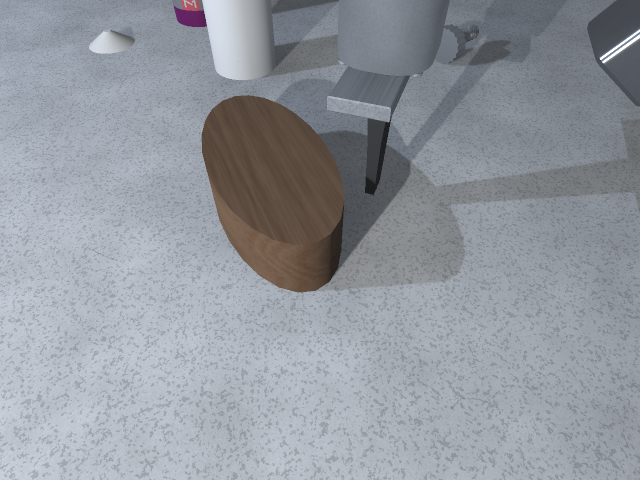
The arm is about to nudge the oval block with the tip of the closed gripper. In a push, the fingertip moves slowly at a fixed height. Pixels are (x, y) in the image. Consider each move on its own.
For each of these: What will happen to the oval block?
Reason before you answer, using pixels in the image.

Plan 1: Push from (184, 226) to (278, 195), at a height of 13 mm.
Center of mass: (270, 182)
Looking along the push, its line passes 7 mm right of the center of mass.
Pushing on the right turns it counterclockwise.
Answer: It slides, and turns counterclockwise by about 10° (seen from above).

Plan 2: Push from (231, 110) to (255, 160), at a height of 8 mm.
Center of mass: (270, 182)
The line of the push goes through the center of mass.
That leaves almost no lever to turn it.
Answer: It slides along with almost no turn.

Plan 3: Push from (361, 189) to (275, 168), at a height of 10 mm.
Center of mass: (270, 182)
Looking along the push, its line passes 21 mm right of the center of mass.
Pushing on the right turns it counterclockwise.
Answer: It slides, and turns counterclockwise by about 20° (seen from above).

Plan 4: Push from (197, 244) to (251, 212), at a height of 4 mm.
Center of mass: (270, 182)
Looking along the push, its line passes 1 mm left of the center of mass.
That leaves almost no lever to turn it.
Answer: It slides along with almost no turn.
